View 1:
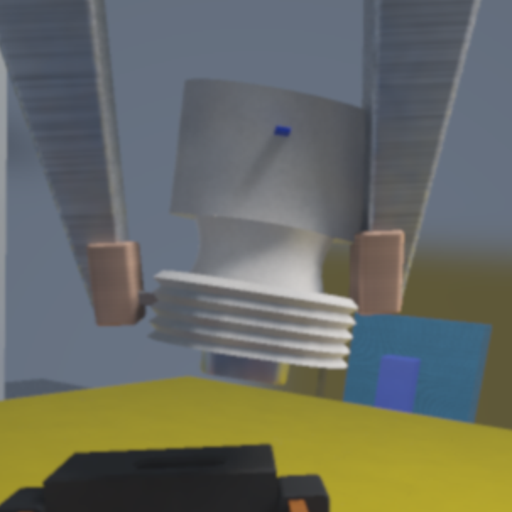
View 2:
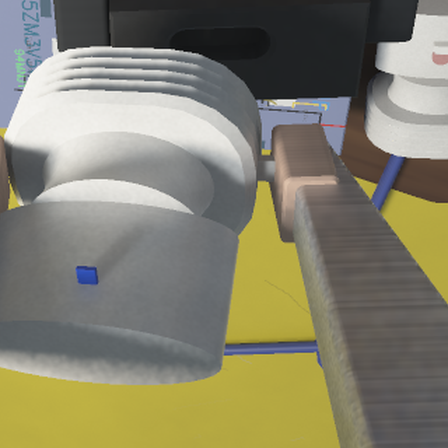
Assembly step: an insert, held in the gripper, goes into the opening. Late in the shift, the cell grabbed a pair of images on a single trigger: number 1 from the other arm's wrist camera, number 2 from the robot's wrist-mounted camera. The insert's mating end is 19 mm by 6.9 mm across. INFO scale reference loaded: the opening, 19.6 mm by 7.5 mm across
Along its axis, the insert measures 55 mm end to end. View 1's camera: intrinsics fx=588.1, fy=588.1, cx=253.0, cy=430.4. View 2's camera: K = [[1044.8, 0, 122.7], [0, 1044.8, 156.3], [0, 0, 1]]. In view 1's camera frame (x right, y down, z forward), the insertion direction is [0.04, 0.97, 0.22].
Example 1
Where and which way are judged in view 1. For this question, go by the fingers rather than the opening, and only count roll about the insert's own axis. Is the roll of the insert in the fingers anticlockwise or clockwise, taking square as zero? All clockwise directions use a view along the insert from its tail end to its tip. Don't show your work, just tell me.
Anticlockwise
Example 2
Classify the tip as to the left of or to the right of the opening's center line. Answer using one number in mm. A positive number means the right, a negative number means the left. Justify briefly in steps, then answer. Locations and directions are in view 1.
Tip at (243, 377), opening at (180, 461)
Gap along the axis ≈ 18.0 mm
Pushed straight in, it lands at (246, 458)
Its miss has a component of 66.0 px to the right
Scale that way ≈ 4.51 px/mm
Offset = 66.0 / 4.51 = 14.6 mm
=> 14.6
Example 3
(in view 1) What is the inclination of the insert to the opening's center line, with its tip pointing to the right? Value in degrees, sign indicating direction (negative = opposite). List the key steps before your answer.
Tip at (243, 377)
50 mm back along its center line: (279, 129)
If it were straight, that would be at (231, 125)
The difference has a component of 48.2 px to the right
At about 5.04 px/mm, that's 48.2 / 5.04 = 9.6 mm
Its tail end leans asin(9.6 / 50) = 11° that way, so its tip points to the left
=> -11
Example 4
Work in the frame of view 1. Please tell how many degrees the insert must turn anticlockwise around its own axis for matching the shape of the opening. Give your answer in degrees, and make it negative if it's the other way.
-3
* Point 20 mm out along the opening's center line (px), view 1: (174, 371)
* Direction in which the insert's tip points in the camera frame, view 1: [-0.15, 0.97, 0.21]
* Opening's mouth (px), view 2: (220, 47)
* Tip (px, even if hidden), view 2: (146, 110)
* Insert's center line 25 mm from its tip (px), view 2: (121, 206)
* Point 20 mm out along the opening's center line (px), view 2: (229, 111)
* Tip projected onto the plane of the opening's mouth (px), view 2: (143, 52)
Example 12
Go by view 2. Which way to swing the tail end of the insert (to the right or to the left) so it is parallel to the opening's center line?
Right
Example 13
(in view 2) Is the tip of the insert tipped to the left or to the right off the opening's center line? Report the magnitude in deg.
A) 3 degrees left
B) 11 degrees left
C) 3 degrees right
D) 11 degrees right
D
